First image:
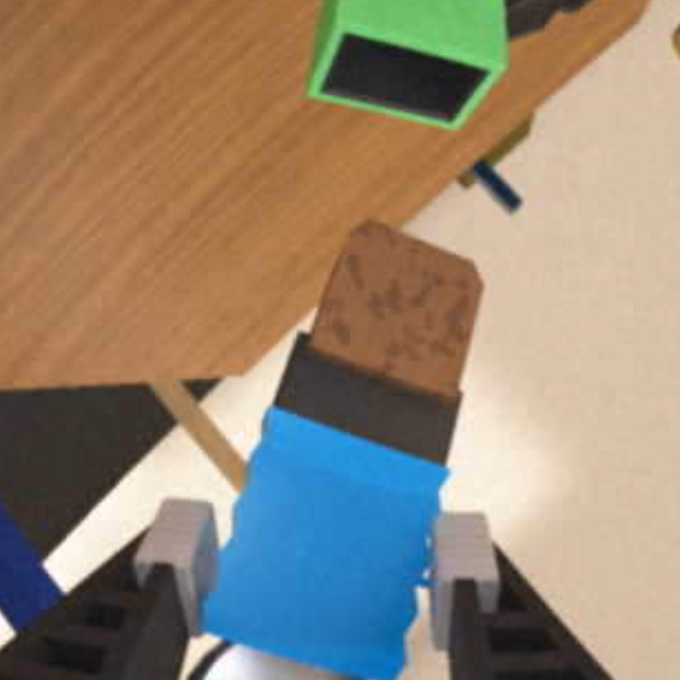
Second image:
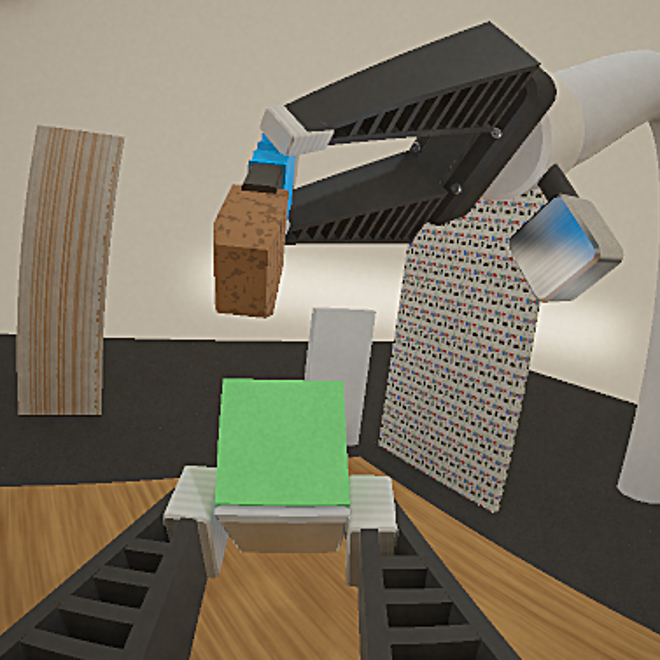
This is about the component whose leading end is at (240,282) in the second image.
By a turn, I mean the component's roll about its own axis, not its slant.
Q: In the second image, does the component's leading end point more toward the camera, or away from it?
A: Toward

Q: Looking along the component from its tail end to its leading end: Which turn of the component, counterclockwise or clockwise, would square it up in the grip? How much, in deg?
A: 15.7 degrees counterclockwise

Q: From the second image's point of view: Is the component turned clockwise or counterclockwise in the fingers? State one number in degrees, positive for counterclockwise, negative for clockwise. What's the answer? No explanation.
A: 15.7

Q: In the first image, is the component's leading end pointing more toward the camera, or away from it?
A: Away

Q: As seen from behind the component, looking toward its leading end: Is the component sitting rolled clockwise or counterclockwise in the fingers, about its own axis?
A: Clockwise
